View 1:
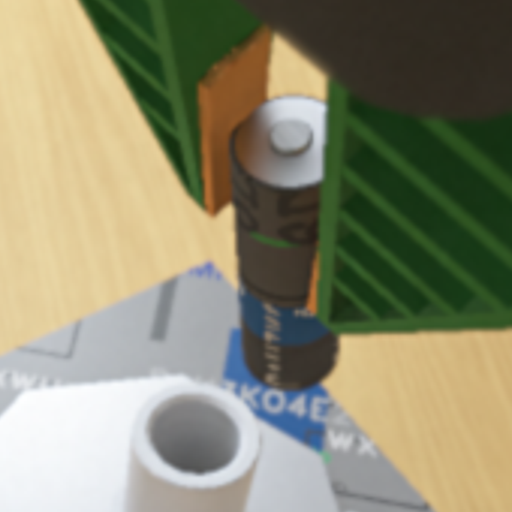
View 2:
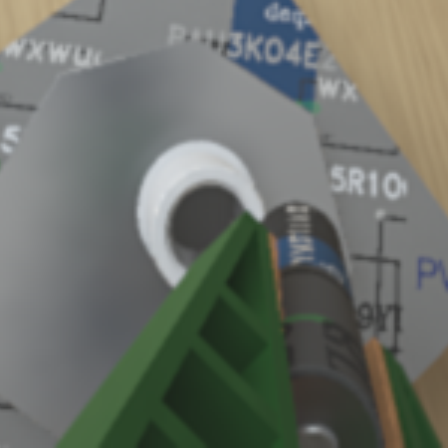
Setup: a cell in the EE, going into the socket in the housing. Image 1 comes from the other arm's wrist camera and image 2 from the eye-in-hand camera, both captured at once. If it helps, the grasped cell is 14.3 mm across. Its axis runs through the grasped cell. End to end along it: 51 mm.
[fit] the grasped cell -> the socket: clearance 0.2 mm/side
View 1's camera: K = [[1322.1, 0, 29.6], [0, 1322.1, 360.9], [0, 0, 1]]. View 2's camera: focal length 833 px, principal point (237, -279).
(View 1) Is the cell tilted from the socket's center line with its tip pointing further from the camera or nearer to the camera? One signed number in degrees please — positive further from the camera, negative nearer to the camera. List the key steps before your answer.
Tip at (290, 350)
50 mm back along its center line: (291, 141)
If it were straight, that would be at (358, 89)
The difference has a component of 53.9 px nearer to the camera
At about 5.69 px/mm, that's 53.9 / 5.69 = 9.5 mm
Its tail end leans asin(9.5 / 50) = 11° that way, so its tip points further from the camera
Answer: 11

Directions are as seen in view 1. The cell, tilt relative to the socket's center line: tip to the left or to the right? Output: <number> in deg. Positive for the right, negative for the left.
7

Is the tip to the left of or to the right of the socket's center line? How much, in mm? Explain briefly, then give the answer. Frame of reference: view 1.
Tip at (290, 350), socket at (196, 433)
Gap along the axis ≈ 22.7 mm
Pushed straight in, it lands at (267, 437)
Its miss has a component of 70.5 px to the right
Scale that way ≈ 6.25 px/mm
Offset = 70.5 / 6.25 = 11.3 mm
Answer: 11.3 mm right
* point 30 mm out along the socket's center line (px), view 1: (218, 315)
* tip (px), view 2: (296, 251)
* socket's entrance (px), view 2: (210, 231)
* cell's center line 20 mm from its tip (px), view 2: (301, 309)
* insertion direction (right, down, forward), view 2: [-0.12, 0.38, 0.92]
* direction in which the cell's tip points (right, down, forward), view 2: [0.04, 0.22, 0.97]
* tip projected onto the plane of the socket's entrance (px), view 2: (273, 226)

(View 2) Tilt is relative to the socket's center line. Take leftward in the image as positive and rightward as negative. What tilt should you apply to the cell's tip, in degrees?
9°

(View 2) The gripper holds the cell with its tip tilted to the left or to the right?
The tip is tilted to the right.
